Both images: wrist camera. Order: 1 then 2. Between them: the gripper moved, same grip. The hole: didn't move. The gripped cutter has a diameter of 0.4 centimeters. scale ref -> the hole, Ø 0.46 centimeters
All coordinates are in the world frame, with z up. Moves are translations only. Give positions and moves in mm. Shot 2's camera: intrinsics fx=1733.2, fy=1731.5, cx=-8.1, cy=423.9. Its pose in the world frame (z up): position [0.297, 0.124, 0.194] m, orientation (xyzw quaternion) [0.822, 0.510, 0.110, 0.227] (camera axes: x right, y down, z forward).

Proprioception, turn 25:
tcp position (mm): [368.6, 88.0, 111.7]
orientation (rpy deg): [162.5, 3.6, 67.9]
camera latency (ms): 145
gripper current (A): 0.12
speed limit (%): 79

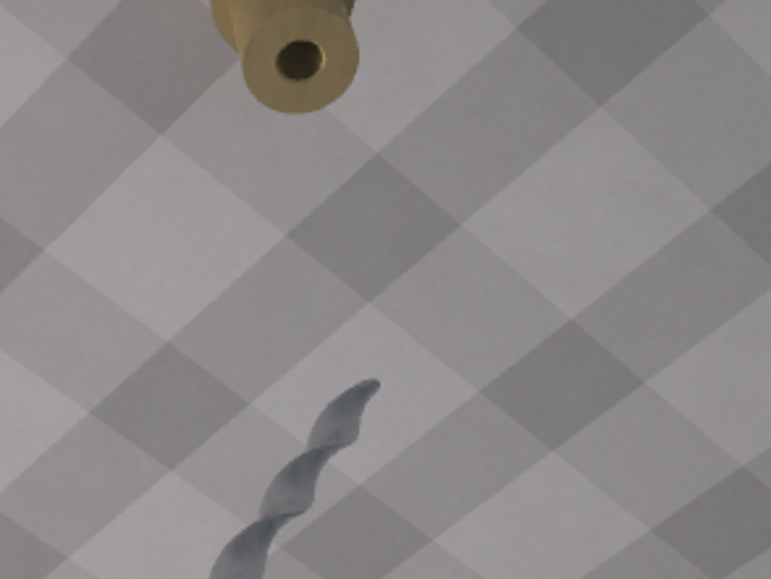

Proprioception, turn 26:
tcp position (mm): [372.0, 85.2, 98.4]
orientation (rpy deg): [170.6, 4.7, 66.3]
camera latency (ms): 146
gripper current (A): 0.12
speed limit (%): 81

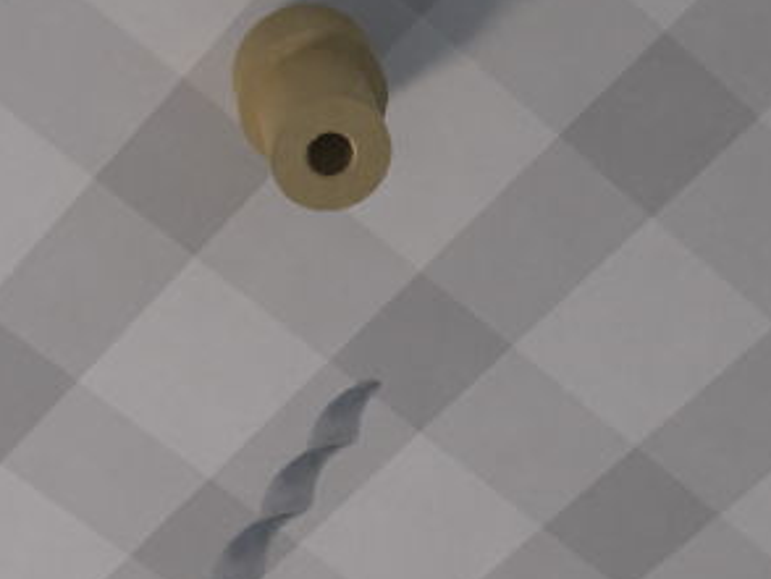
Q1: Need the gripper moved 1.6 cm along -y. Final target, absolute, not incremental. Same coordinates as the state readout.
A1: [372.0, 69.2, 98.4]

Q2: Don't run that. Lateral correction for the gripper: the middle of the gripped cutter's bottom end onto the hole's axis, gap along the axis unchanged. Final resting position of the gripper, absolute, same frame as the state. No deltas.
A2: [360.3, 90.0, 98.4]
